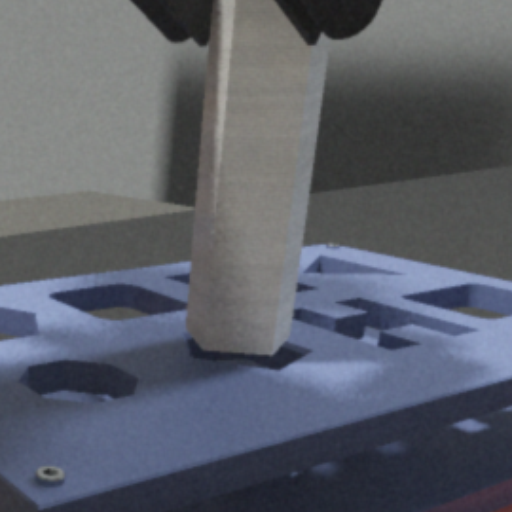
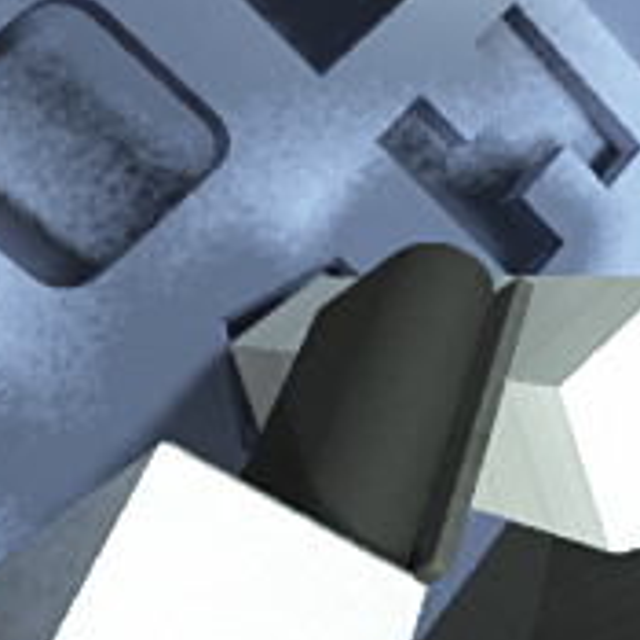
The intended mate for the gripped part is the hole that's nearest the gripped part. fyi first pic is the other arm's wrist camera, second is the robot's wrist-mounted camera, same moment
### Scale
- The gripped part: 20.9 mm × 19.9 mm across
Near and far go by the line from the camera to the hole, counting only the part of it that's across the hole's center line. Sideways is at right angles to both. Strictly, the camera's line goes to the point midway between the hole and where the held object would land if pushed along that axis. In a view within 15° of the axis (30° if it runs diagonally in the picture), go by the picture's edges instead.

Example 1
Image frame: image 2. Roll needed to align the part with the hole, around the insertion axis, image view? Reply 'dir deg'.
cw 8.9
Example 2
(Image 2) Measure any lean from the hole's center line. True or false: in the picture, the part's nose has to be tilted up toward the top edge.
False
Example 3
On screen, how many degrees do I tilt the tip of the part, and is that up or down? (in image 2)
2.8°, down
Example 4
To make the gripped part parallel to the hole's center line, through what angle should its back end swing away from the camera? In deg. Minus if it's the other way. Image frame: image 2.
+1.1
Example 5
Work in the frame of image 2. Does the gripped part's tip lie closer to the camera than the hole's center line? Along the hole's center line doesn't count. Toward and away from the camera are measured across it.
Yes
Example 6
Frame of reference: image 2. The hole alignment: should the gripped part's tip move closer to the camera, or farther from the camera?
Farther
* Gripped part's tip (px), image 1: (236, 337)
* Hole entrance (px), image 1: (242, 347)
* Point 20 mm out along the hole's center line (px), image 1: (255, 251)
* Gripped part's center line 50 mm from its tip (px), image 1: (264, 80)
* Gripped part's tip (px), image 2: (317, 363)
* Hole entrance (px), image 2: (322, 362)
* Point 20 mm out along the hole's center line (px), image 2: (382, 361)
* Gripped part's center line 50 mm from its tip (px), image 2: (482, 388)
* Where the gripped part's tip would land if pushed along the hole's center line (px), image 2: (311, 363)
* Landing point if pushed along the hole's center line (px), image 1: (235, 346)
